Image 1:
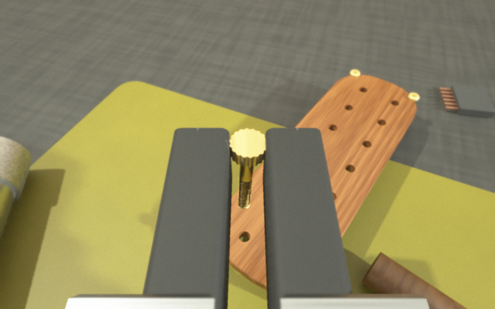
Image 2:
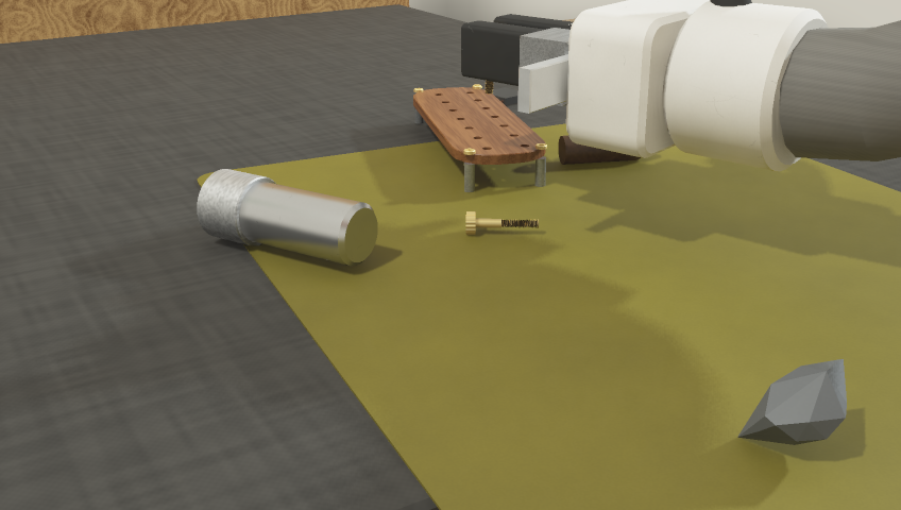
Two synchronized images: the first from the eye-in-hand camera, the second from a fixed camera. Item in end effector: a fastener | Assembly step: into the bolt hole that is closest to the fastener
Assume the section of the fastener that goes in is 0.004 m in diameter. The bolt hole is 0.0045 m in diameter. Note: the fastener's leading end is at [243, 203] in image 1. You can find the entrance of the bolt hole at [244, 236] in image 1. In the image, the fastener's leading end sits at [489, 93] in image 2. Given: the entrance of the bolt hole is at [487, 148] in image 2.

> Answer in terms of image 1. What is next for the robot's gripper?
Tilt the fastener's back end 3° left, pivoting on its tip. Move the fastener 0.9 mm away from the camera. Then push it straight in.

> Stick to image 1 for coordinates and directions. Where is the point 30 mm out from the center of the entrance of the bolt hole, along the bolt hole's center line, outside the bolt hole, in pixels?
[243, 195]

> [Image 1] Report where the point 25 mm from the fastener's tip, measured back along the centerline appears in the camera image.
[247, 154]

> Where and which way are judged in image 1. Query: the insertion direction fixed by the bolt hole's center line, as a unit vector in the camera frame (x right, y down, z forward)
[0.00, 0.63, 0.78]

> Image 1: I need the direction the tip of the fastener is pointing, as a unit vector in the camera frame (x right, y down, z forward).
[-0.05, 0.63, 0.77]

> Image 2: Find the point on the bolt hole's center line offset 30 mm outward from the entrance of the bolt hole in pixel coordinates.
[487, 84]

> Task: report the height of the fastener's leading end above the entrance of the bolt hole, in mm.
26.3 mm

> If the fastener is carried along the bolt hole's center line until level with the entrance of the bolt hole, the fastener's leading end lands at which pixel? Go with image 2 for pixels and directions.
[488, 148]

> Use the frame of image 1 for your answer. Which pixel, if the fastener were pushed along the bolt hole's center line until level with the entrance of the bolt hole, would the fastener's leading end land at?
[244, 238]

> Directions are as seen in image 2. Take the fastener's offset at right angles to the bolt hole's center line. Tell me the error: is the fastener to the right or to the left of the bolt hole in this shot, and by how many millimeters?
To the right, 0.7 millimeters

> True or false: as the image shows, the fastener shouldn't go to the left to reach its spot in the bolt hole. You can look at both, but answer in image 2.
False
